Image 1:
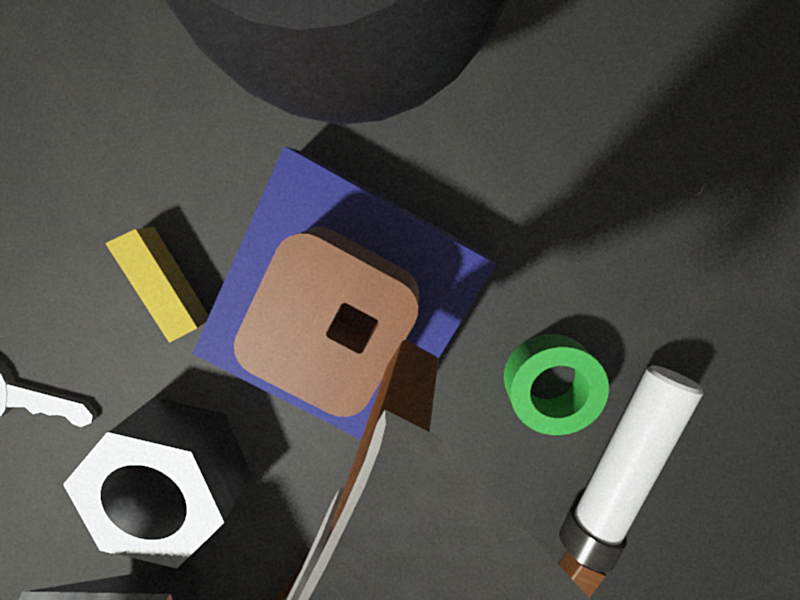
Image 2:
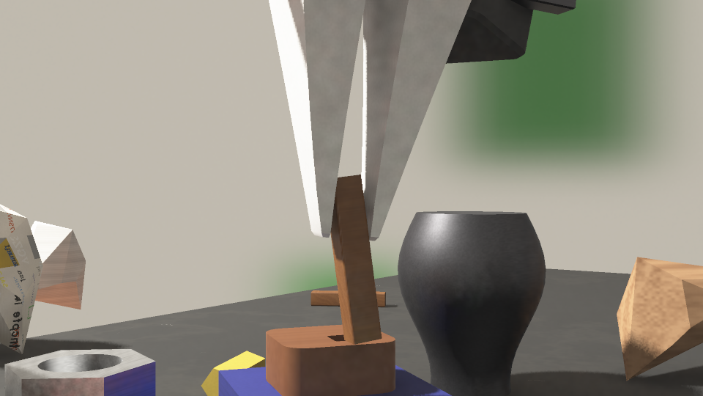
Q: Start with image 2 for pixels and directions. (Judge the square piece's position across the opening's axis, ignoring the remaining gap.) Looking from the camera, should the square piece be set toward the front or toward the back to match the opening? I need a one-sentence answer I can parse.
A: It should be set toward the back.
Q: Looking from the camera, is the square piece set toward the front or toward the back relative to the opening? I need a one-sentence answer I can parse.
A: It is set toward the front.
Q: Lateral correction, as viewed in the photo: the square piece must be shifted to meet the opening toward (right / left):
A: Left
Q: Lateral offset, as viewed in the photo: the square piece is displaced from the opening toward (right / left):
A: Right
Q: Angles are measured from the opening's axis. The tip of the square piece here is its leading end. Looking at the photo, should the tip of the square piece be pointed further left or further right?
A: It should be pointed further left.
